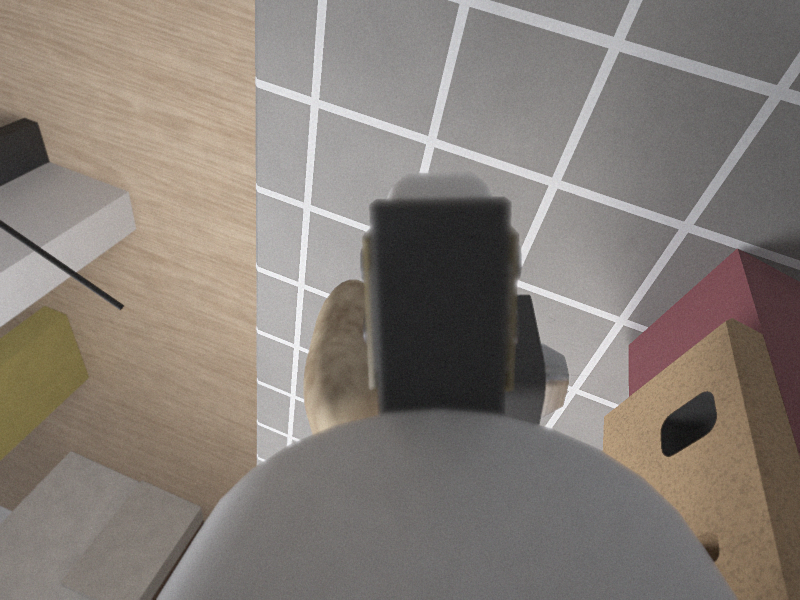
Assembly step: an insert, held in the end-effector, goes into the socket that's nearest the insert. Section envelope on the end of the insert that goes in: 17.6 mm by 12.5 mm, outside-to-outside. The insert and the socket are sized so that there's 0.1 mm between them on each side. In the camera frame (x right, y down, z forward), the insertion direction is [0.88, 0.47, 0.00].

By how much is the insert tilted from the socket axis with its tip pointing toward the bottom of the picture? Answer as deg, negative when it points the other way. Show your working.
Tip at [562, 381]
50 mm back along its center line: [353, 379]
If it were straight, that would be at [376, 280]
The difference has a component of 100.0 px toward the bottom of the picture
At about 4.16 px/mm, that's 100.0 / 4.16 = 24.0 mm
Its back end leans asin(24.0 / 50) = 29° that way, so its tip points toward the top of the picture
=> -29
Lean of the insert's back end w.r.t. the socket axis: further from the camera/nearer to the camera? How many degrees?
Further, 4°
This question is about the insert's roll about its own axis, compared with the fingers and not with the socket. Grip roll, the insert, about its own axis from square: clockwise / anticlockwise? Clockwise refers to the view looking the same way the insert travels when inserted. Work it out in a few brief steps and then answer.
Across its tip, its midline runs from [559, 367] to [566, 395]
Square in the fingers, that would run from [558, 373] to [567, 389]
So it's rolled about 25° clockwise
=> Clockwise
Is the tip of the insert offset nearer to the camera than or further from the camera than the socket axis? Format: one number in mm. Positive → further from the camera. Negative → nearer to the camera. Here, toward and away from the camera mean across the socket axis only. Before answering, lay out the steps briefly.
Tip at [562, 381], socket at [686, 424]
Gap along the axis ≈ 31.1 mm
Pushed straight in, it lands at [678, 443]
Its miss has a component of 2.1 px nearer to the camera
Scale that way ≈ 2.58 px/mm
Offset = 2.1 / 2.58 = 0.8 mm
=> -0.8
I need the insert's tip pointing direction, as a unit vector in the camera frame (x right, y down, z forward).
[1.00, -0.01, -0.08]
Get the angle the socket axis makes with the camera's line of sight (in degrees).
59°
